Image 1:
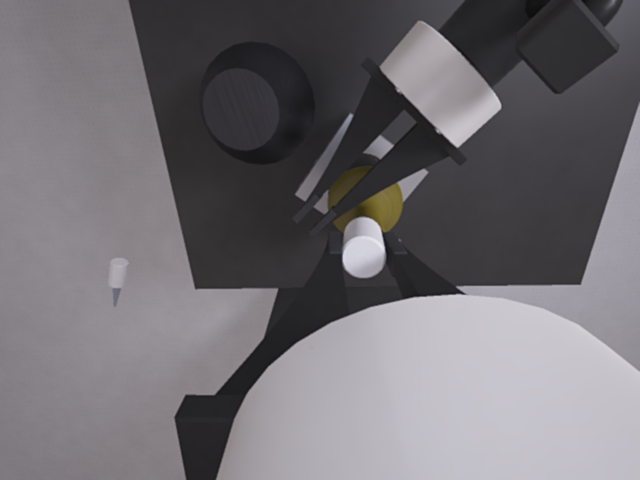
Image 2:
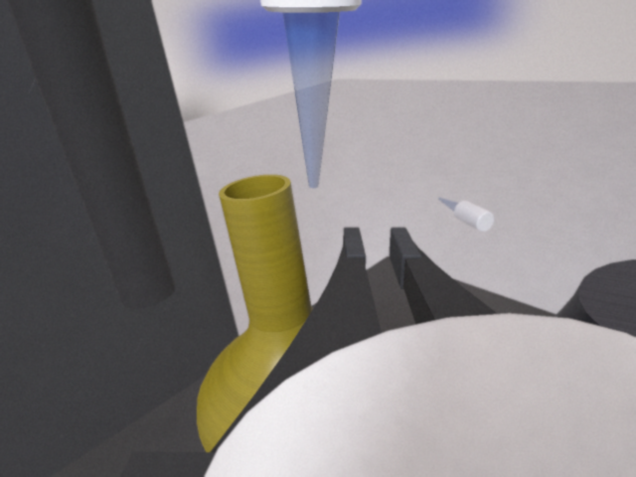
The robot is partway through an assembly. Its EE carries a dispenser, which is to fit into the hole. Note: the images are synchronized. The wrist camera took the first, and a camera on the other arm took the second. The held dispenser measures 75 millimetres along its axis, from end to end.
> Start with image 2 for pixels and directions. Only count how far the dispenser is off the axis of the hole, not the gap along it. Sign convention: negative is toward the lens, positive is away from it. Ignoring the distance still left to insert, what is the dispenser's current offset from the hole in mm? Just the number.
-8
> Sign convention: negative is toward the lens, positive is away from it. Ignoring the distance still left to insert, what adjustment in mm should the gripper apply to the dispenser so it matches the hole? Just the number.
8
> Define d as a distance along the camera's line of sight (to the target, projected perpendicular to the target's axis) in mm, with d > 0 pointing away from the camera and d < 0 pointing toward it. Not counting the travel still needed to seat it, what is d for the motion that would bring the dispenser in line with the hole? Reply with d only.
8
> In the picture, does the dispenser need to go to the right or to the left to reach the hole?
It needs to go to the left.
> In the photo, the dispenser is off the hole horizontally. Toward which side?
The right side
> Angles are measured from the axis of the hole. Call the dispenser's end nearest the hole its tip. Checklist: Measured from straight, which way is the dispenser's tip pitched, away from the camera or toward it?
The tip is pitched 3° away from the camera.
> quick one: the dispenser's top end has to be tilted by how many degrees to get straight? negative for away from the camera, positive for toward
-3°
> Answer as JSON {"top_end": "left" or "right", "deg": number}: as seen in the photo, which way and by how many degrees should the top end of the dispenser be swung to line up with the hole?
{"top_end": "left", "deg": 7}
